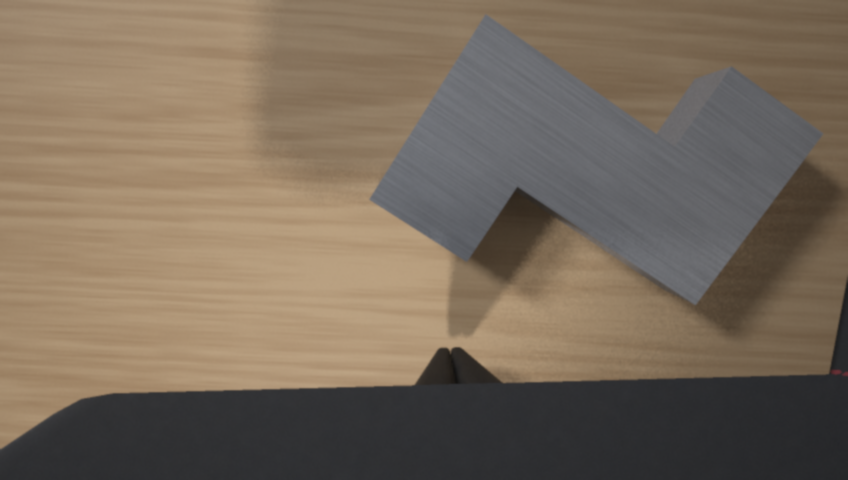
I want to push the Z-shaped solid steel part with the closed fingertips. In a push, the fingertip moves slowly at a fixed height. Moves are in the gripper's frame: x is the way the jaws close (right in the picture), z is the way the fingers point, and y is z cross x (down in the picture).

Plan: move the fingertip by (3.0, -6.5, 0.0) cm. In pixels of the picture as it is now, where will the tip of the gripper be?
(563, 122)

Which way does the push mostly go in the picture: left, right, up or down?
up

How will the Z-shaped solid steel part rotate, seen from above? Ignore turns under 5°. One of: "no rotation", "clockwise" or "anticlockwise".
clockwise
